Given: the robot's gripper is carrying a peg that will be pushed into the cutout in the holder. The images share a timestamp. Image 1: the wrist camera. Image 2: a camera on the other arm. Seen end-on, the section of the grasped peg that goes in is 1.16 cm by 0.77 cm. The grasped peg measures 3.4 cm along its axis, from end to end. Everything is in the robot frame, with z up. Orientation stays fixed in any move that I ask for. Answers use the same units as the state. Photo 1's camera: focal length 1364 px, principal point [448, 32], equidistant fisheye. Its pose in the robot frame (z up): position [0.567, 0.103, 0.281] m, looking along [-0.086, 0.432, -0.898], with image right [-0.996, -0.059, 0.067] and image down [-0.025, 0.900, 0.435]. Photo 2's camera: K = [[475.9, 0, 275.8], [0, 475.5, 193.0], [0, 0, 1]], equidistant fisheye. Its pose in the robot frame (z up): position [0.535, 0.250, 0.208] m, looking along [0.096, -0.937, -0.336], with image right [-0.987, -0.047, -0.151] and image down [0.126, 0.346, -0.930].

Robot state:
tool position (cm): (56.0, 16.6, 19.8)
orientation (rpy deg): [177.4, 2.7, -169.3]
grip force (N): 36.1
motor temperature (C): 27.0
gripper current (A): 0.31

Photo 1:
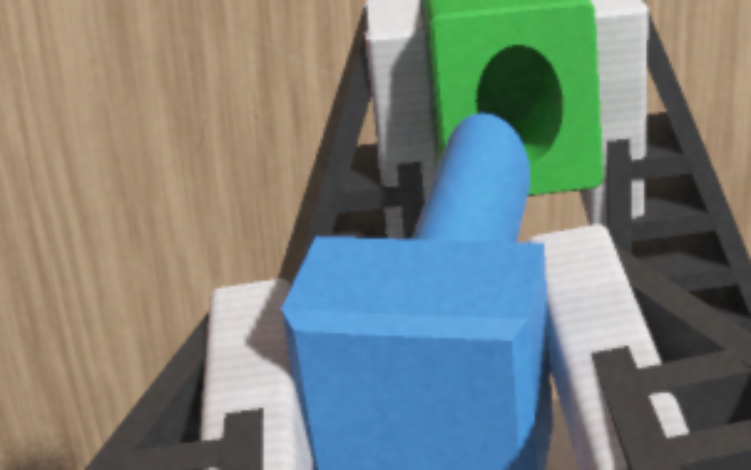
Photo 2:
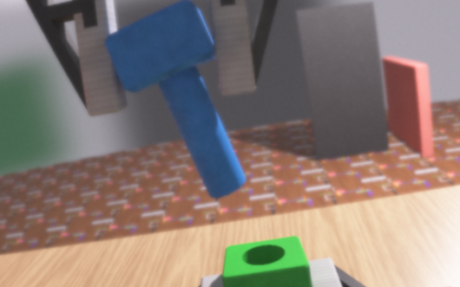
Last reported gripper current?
0.31 A

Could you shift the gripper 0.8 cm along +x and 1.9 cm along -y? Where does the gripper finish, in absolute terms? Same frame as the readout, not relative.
(56.8, 14.7, 19.8)

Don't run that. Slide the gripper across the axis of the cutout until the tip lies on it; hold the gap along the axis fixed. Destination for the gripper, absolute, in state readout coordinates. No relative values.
(55.5, 16.5, 19.8)
